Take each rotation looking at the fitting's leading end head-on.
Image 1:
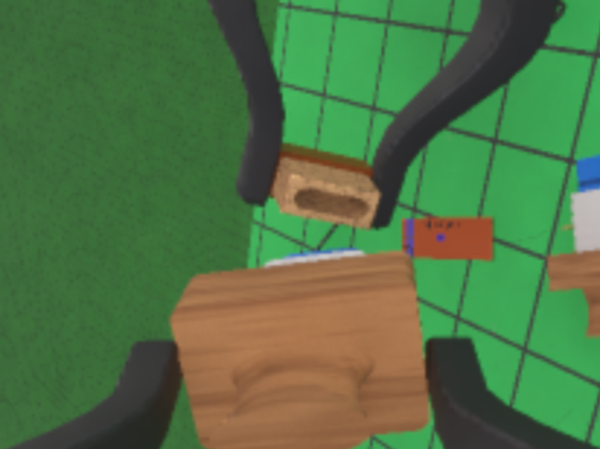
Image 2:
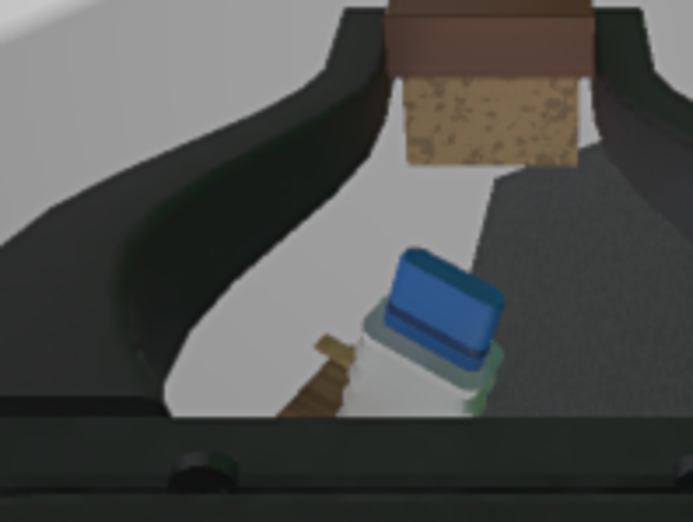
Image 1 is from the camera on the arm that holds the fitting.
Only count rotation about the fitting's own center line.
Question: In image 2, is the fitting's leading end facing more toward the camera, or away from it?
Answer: toward
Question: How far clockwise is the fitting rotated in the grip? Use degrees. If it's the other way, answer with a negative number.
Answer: +8
